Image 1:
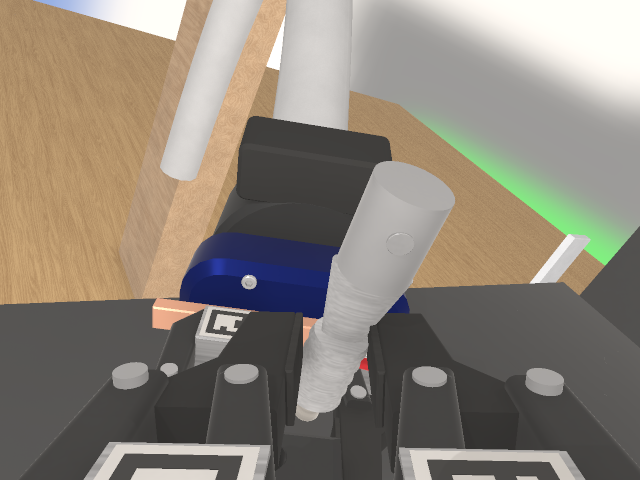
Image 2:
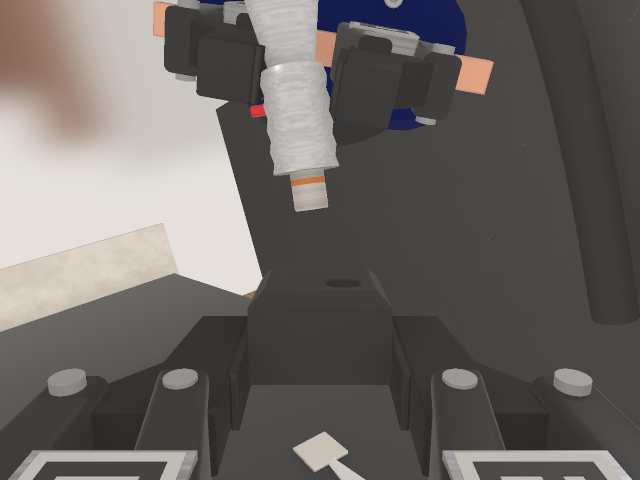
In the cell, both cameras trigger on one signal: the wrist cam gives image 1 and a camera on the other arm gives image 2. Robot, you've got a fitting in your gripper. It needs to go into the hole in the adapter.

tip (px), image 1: [305, 409]
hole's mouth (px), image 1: [270, 455]
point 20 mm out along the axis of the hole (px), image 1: [281, 395]
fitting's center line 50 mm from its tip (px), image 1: [395, 224]
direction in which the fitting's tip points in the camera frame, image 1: [-0.30, 0.77, 0.57]
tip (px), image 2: [311, 209]
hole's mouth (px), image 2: [342, 282]
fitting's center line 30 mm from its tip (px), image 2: [286, 34]
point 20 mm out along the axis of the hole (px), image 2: [343, 172]
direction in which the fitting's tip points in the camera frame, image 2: [0.14, 0.99, 0.08]
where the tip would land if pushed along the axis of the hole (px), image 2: [312, 285]
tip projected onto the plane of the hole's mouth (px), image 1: [296, 449]
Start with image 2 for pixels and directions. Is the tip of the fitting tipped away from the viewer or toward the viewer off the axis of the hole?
toward
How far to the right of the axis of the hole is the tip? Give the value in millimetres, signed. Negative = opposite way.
-6
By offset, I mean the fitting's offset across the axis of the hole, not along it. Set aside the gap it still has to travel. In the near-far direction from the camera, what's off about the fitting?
It's too near the camera.
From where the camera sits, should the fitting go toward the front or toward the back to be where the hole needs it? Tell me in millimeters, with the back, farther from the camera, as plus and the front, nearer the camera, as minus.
+2 mm
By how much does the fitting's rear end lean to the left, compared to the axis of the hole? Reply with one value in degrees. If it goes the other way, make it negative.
8
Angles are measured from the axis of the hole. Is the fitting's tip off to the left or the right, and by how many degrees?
The right, 8°
